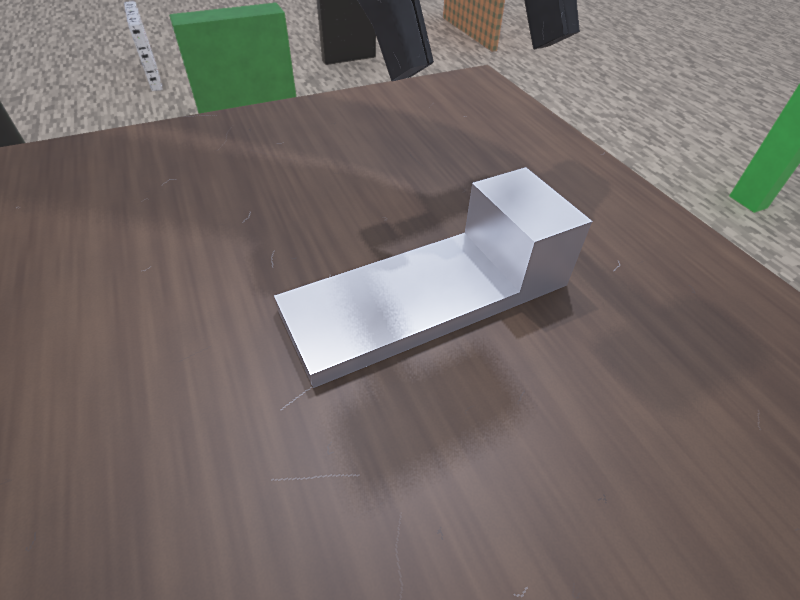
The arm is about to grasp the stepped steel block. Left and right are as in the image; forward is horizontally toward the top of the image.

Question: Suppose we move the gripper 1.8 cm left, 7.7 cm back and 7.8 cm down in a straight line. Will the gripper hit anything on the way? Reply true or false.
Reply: true
